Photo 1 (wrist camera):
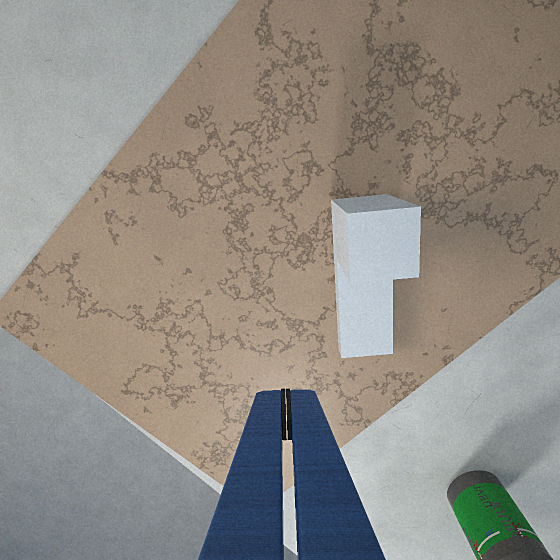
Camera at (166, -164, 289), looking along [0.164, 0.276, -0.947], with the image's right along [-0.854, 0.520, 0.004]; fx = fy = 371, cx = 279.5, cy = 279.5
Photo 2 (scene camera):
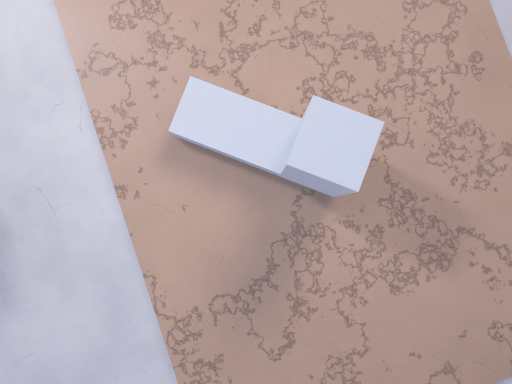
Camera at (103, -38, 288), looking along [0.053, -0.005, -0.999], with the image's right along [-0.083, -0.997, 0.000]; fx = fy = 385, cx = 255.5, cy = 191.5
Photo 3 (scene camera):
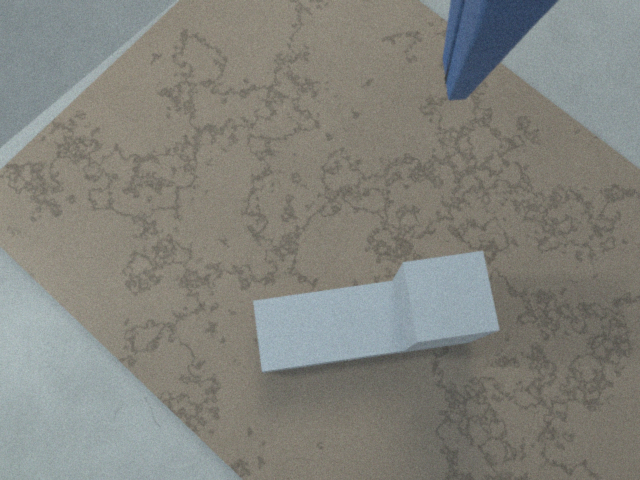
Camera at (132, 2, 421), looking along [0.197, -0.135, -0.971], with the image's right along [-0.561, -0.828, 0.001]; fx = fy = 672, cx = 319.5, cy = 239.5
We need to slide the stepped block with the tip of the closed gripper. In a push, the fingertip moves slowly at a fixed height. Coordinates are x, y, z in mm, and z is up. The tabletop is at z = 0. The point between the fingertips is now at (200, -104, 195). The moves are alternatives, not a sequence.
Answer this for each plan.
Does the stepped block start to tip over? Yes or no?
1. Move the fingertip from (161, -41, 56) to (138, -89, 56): No
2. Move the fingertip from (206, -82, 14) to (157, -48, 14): No
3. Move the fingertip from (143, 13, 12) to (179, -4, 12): No
